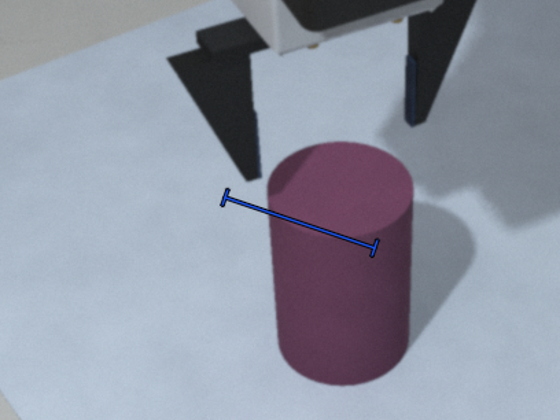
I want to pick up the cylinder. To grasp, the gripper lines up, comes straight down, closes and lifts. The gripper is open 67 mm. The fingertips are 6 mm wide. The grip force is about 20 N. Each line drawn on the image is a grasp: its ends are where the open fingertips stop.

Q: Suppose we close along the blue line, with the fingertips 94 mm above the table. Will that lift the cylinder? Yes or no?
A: No
